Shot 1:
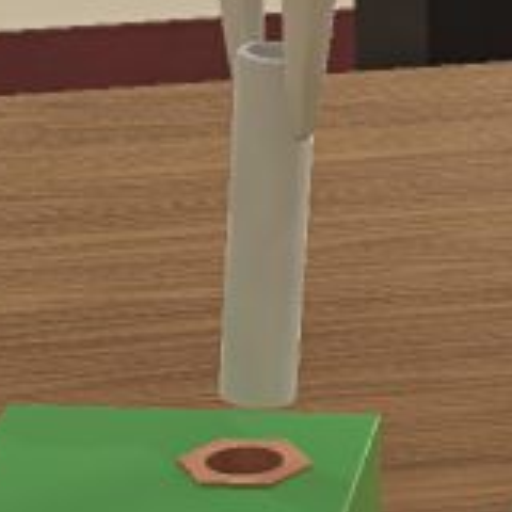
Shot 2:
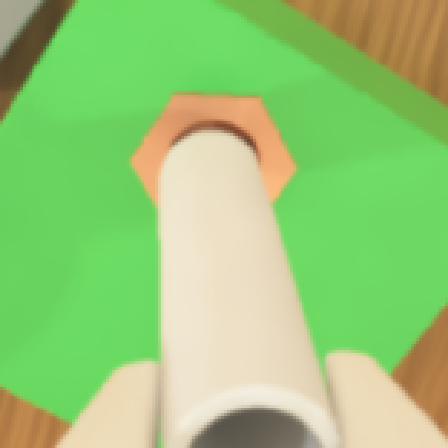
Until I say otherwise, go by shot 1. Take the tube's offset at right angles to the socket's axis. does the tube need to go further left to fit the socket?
yes

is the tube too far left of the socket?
no

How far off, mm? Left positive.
-3.4 mm

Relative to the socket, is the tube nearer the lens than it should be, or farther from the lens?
Farther

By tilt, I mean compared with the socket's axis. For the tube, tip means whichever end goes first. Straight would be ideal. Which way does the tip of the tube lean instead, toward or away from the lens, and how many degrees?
Away from the lens, 2.1°

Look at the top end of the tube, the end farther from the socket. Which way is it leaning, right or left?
Right

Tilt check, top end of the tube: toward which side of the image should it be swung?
Left

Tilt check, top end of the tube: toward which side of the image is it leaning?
Right
